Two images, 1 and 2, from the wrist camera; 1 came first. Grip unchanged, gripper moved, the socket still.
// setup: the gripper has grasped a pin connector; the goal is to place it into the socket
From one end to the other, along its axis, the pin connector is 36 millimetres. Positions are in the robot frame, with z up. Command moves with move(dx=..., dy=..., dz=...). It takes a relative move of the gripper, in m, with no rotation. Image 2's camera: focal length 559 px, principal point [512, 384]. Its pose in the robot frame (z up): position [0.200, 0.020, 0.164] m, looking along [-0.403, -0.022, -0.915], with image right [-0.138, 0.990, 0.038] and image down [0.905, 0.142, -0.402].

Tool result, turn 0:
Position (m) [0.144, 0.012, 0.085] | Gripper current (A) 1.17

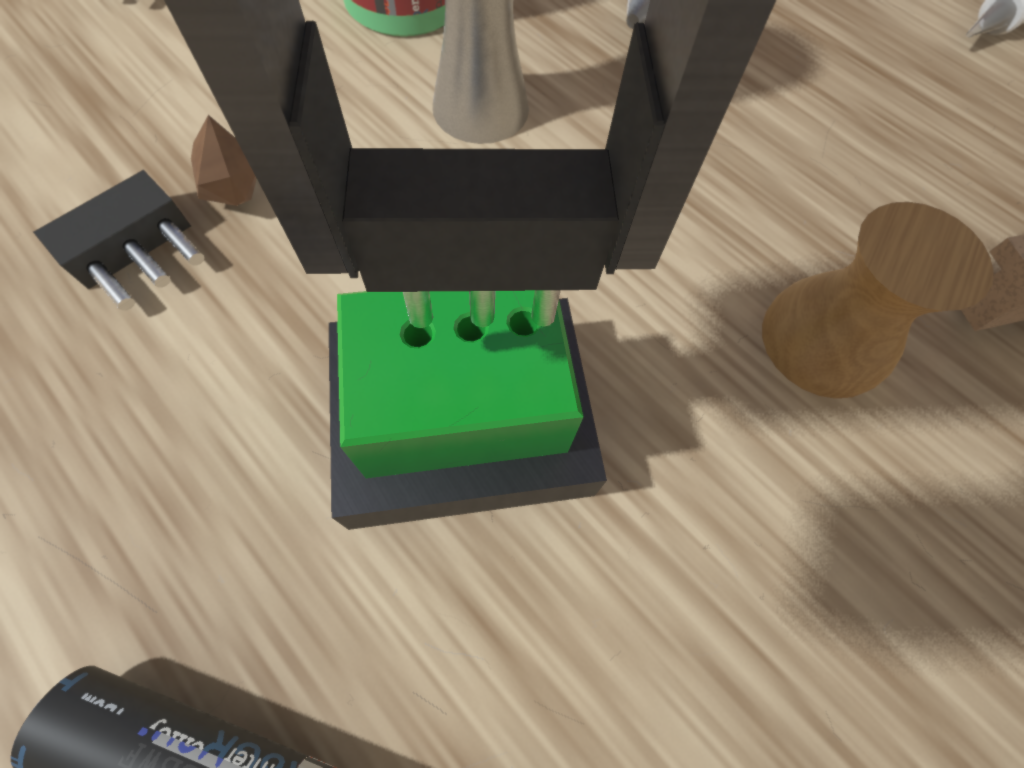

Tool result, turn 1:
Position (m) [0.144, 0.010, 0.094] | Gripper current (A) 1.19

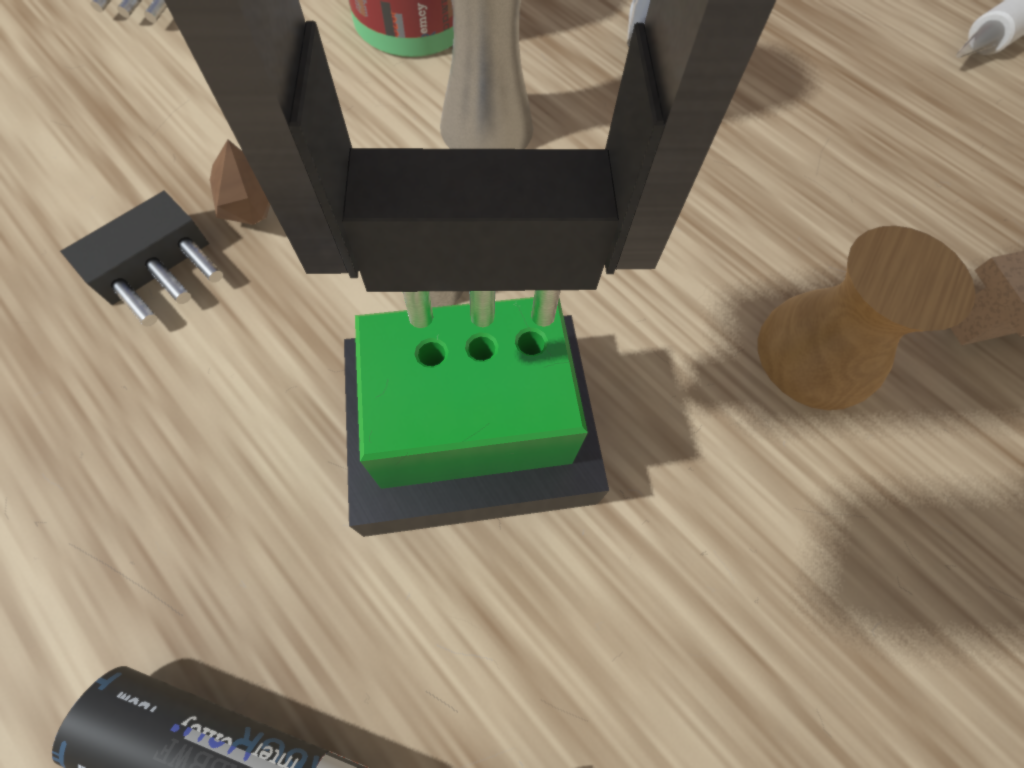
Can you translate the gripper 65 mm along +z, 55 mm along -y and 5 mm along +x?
move(dx=0.005, dy=-0.055, dz=0.065)
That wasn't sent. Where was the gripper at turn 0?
[0.144, 0.012, 0.085]
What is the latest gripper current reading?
1.19 A
